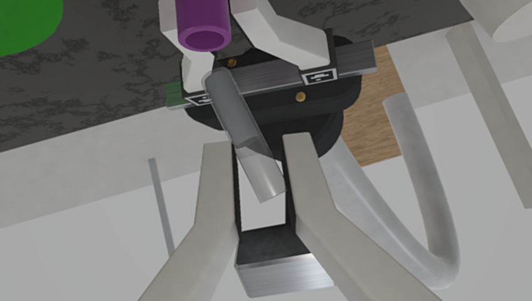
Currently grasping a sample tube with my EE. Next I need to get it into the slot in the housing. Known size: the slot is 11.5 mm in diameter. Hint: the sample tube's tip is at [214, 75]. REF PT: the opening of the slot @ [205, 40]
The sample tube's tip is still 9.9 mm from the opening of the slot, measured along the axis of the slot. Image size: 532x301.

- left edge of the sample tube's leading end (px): [201, 80]
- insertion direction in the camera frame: [-0.11, -0.98, 0.16]
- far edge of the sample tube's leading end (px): [215, 81]
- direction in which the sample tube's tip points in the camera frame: [-0.45, -0.88, 0.16]
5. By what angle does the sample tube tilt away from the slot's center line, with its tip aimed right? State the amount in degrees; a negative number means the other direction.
-19.9
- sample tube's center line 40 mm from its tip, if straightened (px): [226, 209]
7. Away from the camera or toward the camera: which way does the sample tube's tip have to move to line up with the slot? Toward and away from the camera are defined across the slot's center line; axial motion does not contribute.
toward
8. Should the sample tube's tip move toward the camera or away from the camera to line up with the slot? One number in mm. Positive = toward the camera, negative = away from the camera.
2.7
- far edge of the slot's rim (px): [206, 49]
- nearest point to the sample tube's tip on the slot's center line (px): [208, 72]
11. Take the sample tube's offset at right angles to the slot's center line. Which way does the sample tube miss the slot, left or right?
right
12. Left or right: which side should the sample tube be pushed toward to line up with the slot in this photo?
left
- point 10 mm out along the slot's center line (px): [208, 72]
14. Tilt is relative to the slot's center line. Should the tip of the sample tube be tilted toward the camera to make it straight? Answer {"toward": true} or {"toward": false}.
{"toward": true}
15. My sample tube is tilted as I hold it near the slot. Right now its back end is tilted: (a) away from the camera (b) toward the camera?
b
